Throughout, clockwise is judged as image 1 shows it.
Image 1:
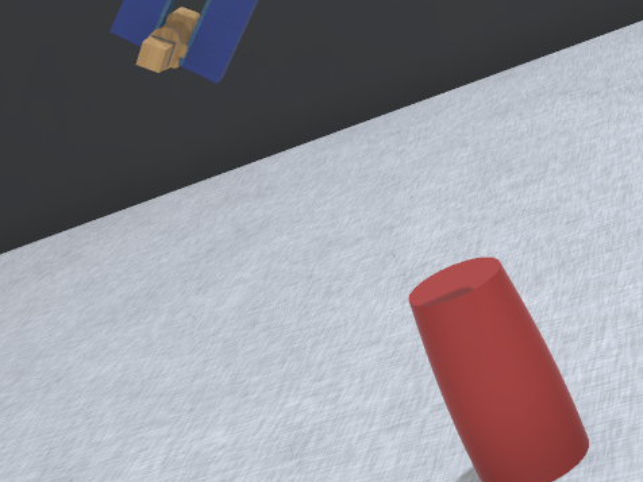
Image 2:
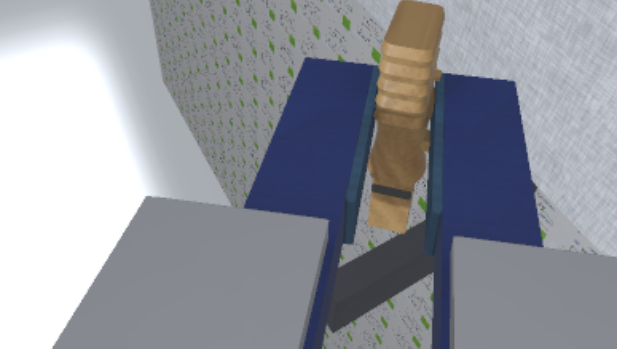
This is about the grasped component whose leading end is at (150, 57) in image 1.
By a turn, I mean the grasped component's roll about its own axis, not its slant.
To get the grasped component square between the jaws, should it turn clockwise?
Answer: Yes
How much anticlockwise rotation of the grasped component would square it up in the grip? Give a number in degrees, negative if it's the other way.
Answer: -6
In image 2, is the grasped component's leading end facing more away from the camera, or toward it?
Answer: Away
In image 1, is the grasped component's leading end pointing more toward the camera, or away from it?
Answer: Toward
